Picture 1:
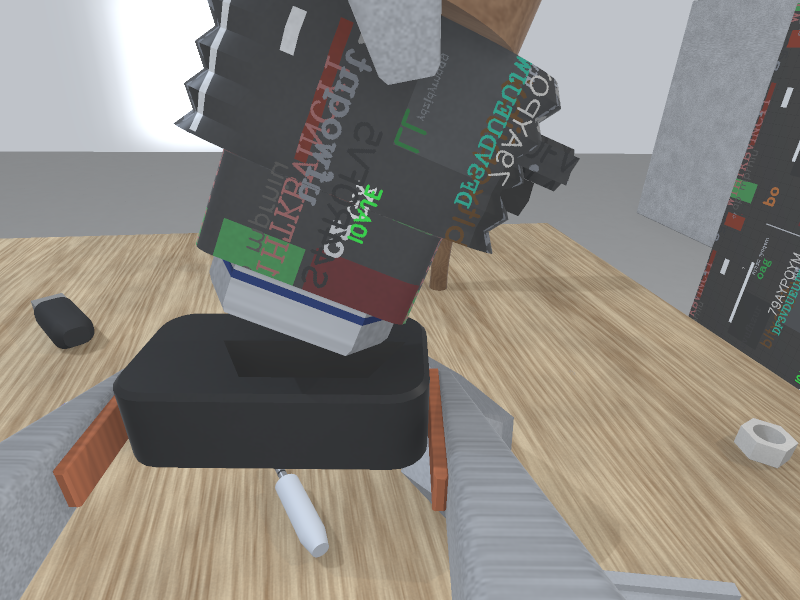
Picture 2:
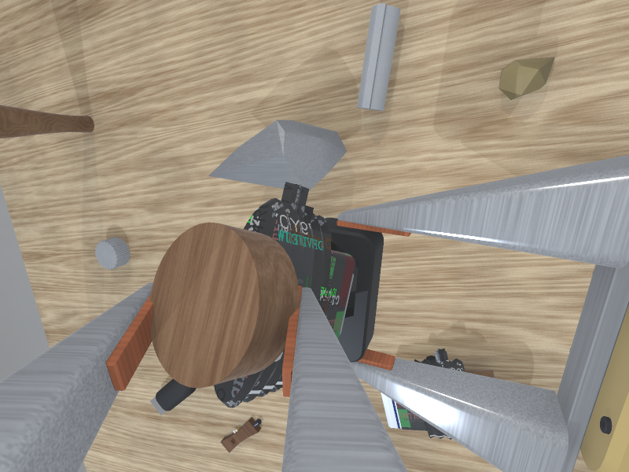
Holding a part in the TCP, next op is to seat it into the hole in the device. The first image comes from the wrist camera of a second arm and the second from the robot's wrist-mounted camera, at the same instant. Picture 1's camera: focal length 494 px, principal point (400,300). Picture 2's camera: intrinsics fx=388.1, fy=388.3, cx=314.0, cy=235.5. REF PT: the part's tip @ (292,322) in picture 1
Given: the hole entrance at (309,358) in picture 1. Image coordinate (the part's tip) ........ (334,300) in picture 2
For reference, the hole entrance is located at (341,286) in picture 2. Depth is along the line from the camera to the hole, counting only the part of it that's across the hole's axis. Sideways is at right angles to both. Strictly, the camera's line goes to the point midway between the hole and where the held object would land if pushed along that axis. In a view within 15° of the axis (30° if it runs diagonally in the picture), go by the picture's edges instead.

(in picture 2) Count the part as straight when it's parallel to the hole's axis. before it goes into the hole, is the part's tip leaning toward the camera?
no
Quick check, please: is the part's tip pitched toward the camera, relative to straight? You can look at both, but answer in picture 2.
No
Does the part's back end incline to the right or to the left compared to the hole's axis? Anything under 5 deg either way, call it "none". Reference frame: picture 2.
left
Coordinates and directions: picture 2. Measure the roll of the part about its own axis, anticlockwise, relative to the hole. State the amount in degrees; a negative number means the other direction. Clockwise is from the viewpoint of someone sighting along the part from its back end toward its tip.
-0.3
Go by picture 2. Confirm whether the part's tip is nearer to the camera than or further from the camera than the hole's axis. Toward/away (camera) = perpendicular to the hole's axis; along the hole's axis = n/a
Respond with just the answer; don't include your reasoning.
further
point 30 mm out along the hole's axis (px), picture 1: (294,200)
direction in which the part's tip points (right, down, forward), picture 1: [-0.38, 0.88, 0.27]
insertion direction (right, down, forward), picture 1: [0.00, 0.89, 0.46]
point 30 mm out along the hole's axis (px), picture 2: (311,322)
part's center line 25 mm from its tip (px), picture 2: (300,300)
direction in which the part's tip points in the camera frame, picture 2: [0.47, 0.13, 0.87]
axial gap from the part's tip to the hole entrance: 7.6 mm
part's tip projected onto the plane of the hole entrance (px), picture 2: (340,292)
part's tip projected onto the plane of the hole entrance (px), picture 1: (296,357)
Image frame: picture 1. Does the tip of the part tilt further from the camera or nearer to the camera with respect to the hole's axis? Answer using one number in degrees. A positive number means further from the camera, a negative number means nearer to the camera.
-4.2
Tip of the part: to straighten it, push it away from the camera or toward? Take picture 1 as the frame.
Away
